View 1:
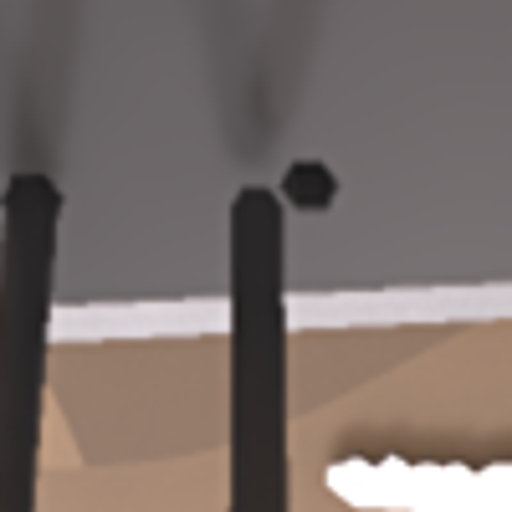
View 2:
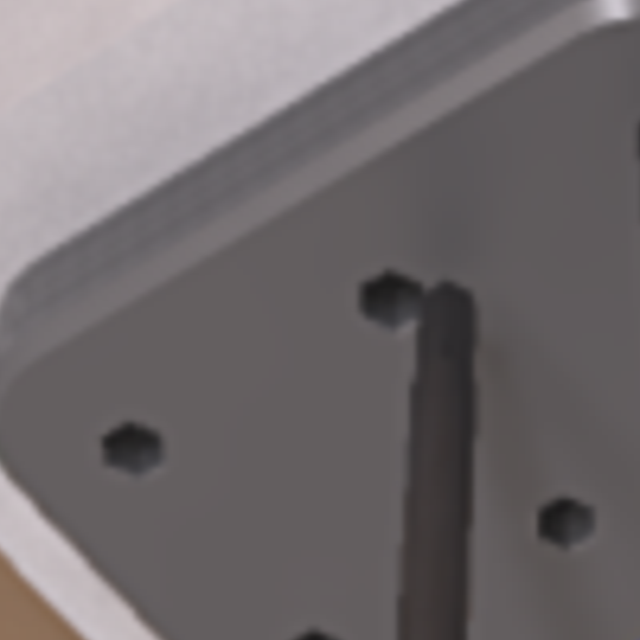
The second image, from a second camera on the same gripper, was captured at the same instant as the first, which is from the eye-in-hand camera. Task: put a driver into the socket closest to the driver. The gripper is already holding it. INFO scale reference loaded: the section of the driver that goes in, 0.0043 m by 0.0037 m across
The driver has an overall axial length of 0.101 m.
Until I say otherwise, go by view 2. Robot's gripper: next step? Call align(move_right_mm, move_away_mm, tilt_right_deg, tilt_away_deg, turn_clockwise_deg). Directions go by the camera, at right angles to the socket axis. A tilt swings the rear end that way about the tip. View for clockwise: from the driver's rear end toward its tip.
align(-3.7, 2.0, 1, 2, -1)
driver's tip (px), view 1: [257, 205]
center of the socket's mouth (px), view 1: [309, 186]
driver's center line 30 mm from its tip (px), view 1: [258, 456]
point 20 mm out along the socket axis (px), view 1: [313, 334]
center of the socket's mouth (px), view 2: [392, 302]
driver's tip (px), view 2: [447, 306]
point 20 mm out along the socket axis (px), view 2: [388, 478]
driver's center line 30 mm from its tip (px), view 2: [435, 566]
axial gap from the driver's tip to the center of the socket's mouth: 3.2 mm
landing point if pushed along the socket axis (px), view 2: [447, 279]
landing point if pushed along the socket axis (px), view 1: [256, 182]
